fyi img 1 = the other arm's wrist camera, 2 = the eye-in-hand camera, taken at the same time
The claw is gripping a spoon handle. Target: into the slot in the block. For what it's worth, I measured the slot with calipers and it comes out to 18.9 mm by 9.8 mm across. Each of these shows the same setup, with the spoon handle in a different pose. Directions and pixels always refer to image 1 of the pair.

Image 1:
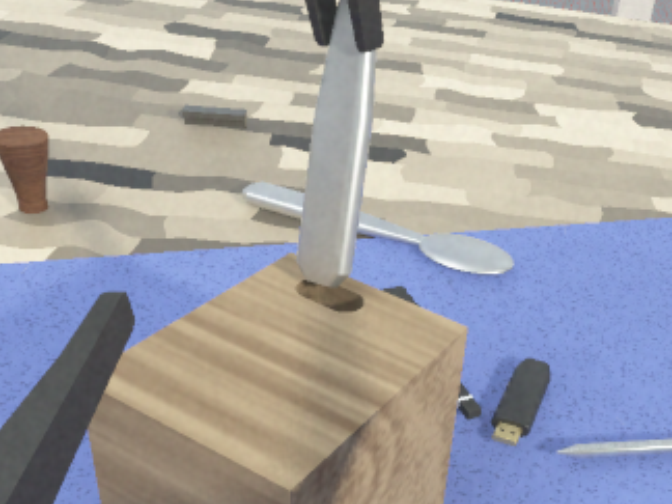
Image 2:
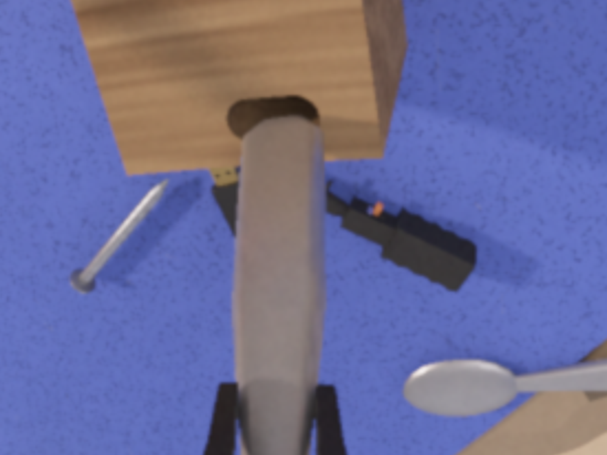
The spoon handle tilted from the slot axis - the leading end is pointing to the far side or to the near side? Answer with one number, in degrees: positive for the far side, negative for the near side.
-20
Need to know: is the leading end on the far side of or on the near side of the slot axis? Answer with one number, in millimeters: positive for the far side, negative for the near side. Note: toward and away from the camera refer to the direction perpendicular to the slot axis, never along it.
+2
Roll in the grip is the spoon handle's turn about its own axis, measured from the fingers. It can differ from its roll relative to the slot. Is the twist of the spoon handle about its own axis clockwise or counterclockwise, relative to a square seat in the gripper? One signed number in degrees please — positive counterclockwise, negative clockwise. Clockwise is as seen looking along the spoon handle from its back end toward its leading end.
+12
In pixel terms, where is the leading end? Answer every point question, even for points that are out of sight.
(321, 282)
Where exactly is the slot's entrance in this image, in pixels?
(330, 295)

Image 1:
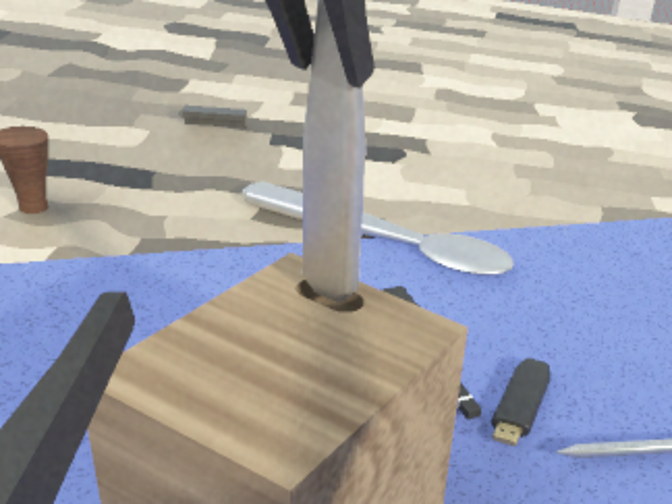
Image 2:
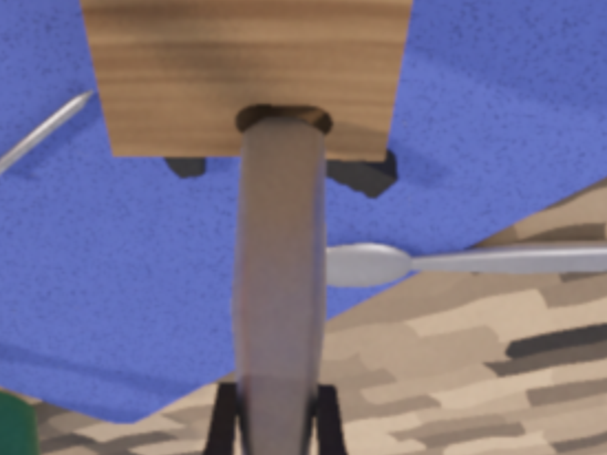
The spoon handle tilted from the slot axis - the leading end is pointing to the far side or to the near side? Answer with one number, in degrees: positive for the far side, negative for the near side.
0
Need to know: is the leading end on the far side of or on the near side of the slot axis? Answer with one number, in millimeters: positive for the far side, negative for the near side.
0
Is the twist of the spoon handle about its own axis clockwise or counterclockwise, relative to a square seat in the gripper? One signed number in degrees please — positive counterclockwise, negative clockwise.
0
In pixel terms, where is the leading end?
(330, 293)
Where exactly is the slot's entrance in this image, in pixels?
(330, 295)
